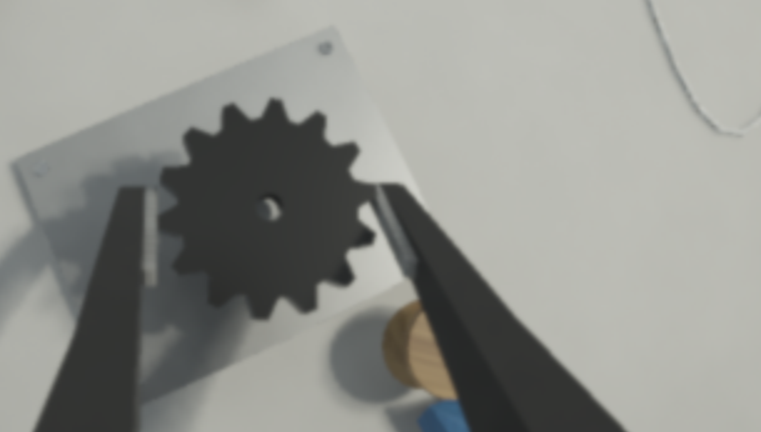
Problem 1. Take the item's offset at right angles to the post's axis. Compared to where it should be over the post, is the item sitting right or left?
right
